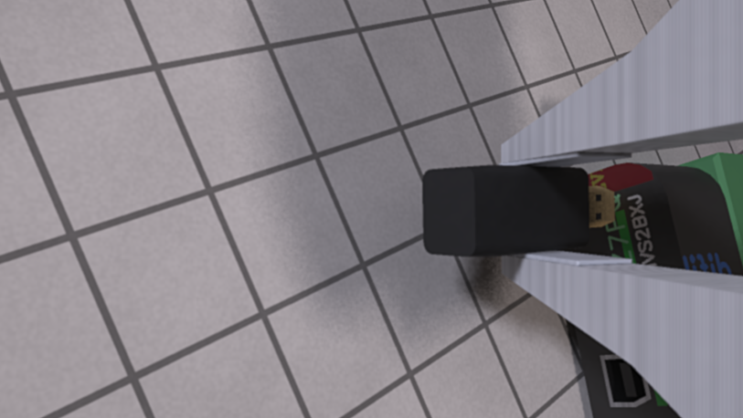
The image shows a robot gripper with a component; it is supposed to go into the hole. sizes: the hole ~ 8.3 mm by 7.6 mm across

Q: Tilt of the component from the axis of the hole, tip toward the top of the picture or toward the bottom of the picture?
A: up

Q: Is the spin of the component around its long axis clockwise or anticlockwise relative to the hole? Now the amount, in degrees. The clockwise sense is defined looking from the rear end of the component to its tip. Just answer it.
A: clockwise, 14°

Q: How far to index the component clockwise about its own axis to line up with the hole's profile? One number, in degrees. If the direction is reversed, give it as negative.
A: -14

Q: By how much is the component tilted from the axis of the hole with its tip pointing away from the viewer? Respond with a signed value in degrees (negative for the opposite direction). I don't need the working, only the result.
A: +3

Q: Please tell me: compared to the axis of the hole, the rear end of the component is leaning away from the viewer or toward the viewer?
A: toward
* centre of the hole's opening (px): (625, 380)
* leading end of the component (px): (598, 206)
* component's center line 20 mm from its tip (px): (535, 208)
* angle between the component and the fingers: 67°
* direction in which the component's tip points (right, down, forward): [0.78, -0.03, 0.62]
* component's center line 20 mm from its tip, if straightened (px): (529, 206)
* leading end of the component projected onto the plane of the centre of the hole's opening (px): (599, 206)
